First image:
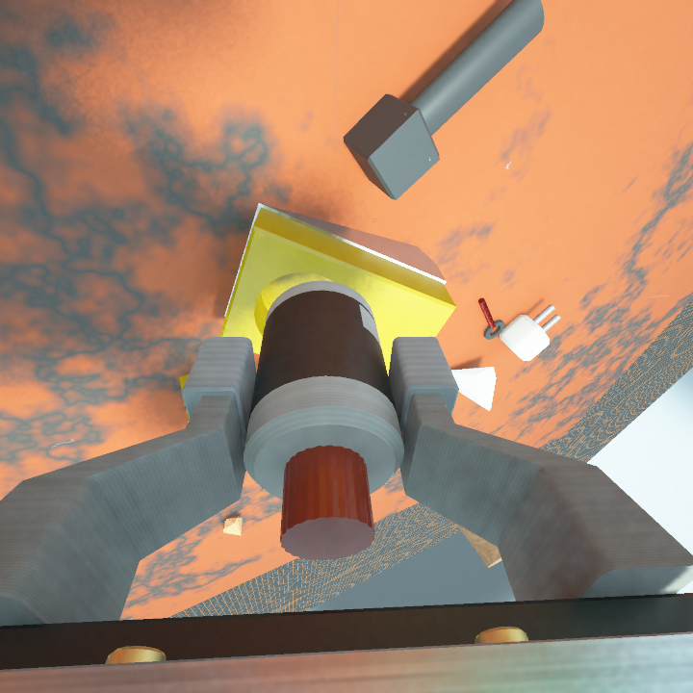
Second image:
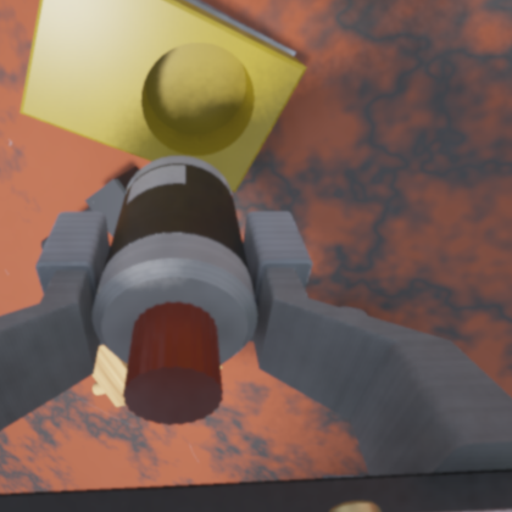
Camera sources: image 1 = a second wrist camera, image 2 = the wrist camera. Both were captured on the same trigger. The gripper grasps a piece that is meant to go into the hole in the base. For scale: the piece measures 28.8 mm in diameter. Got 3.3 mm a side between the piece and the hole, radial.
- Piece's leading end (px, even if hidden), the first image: (320, 324)
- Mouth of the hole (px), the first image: (304, 317)
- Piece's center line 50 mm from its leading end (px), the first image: (326, 502)
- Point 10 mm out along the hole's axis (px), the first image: (303, 333)
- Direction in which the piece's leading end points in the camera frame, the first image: [-0.07, -0.63, 0.78]
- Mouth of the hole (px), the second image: (198, 104)
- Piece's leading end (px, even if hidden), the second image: (179, 202)
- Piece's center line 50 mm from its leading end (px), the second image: (174, 361)
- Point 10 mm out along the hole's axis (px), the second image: (199, 115)
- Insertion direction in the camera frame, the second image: [-0.05, -0.58, 0.81]
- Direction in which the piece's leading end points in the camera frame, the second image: [-0.03, -0.54, 0.84]
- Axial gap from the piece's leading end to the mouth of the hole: 30.6 mm
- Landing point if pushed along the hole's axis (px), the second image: (179, 153)
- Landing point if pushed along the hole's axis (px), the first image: (320, 274)
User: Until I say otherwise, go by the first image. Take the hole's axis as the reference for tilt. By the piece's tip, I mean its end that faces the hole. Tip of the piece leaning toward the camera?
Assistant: Yes
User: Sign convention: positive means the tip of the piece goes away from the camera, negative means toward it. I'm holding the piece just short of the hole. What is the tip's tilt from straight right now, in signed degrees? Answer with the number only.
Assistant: -2
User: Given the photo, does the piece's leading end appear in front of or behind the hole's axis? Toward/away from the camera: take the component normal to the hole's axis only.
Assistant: In front
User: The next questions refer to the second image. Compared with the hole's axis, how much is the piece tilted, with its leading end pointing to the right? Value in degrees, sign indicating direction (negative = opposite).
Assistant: 1
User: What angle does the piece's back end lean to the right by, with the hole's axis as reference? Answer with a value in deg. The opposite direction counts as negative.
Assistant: -1
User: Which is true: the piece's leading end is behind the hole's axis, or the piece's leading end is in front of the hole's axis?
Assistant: Behind
